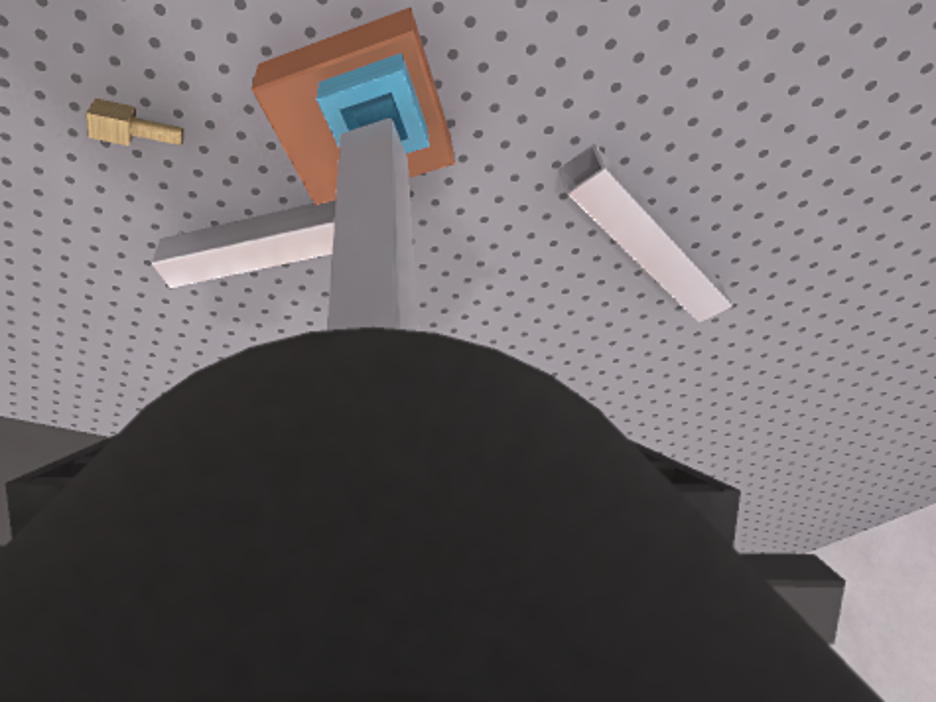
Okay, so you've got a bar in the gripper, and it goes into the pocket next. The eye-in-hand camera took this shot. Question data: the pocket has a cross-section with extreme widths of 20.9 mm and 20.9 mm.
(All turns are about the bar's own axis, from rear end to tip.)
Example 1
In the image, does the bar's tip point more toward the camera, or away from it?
away

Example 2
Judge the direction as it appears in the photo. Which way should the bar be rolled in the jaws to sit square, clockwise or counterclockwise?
clockwise
